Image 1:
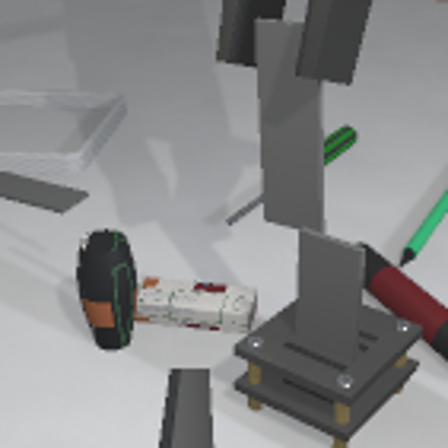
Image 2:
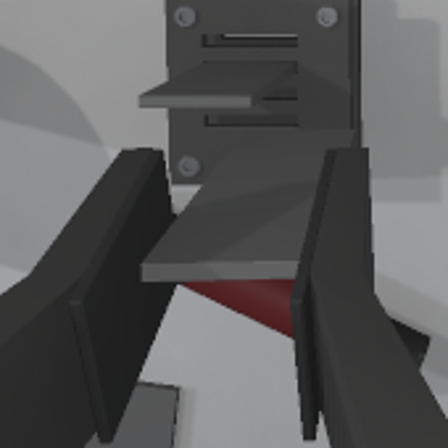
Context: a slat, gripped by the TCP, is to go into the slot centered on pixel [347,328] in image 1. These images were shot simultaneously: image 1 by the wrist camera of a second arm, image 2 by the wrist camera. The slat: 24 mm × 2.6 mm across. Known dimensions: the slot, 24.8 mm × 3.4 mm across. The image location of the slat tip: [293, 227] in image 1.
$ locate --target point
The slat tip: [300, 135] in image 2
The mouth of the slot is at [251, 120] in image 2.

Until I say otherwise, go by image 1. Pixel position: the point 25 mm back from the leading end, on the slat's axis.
[291, 158]
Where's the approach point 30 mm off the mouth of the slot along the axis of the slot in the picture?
[352, 255]
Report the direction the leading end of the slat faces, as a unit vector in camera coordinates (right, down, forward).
[0.04, 0.92, 0.39]
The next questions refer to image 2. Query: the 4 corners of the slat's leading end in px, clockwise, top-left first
[244, 130], [355, 129], [355, 140], [244, 142]
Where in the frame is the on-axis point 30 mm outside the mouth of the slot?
[214, 151]
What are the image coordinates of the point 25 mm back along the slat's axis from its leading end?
[282, 170]
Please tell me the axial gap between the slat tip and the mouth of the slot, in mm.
36.5
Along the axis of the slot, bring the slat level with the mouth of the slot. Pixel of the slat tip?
[330, 101]
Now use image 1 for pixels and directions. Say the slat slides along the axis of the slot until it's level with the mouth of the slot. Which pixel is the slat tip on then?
[291, 315]
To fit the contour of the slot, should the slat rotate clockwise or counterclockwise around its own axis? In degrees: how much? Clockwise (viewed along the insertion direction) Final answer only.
0°
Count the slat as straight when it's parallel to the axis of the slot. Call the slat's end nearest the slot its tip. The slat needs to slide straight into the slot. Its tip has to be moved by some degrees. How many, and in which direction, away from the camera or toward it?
3 degrees, away from the camera.
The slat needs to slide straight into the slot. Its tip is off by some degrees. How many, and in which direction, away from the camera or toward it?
3 degrees, toward the camera.
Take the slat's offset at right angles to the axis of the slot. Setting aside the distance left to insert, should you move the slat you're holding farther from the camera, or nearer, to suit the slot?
Nearer
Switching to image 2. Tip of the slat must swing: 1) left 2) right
2
